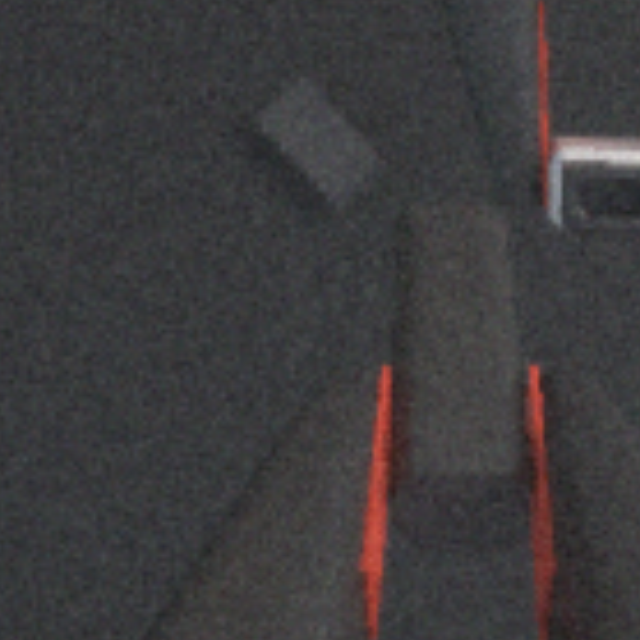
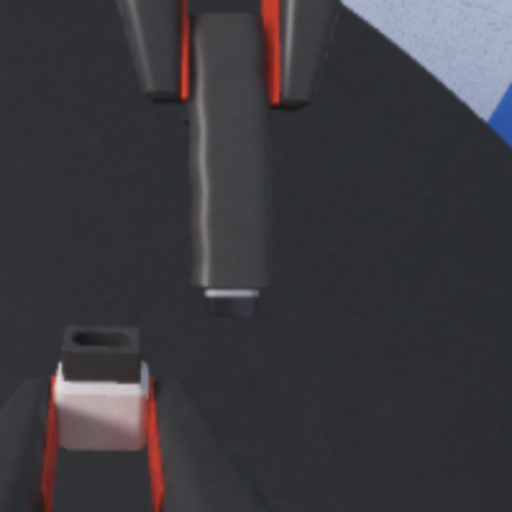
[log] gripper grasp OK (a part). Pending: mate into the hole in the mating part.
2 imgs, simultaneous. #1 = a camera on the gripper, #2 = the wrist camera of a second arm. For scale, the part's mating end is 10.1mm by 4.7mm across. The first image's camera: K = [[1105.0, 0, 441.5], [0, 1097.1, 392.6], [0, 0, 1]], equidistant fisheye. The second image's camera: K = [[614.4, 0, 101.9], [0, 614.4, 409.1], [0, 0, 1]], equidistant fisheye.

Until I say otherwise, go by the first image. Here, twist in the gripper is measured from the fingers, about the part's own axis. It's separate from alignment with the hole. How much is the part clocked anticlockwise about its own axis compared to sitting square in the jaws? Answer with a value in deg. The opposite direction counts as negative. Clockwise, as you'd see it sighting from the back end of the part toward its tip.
-4

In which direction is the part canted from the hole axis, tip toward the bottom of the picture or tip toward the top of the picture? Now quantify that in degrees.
up, 20 degrees

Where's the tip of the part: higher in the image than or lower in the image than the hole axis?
lower

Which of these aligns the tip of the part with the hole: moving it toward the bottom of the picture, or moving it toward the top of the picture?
up

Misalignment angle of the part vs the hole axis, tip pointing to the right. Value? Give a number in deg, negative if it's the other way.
-3

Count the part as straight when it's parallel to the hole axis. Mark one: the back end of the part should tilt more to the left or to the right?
left

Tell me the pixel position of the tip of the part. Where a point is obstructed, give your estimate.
(448, 222)

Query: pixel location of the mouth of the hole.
(614, 200)

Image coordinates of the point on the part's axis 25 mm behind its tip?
(453, 326)

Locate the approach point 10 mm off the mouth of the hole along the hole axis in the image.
(623, 213)

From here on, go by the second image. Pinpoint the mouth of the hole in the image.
(102, 337)

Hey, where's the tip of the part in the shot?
(232, 315)

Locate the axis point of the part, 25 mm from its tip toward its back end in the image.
(230, 185)

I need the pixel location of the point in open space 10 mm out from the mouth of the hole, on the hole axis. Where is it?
(102, 289)

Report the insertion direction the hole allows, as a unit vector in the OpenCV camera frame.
[0.00, 0.81, 0.59]

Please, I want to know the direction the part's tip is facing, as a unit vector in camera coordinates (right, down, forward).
[0.03, 0.96, 0.27]

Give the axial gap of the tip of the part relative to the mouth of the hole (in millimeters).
4.0 mm

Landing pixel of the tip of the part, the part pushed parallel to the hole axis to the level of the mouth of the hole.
(229, 333)

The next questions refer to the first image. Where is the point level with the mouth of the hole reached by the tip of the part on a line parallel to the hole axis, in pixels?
(448, 216)

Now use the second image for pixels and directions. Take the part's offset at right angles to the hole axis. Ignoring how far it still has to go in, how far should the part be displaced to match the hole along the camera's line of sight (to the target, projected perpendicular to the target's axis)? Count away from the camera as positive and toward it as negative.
-4.9 mm

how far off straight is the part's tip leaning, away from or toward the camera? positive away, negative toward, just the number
-20°

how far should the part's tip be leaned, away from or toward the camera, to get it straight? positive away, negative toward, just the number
+20°
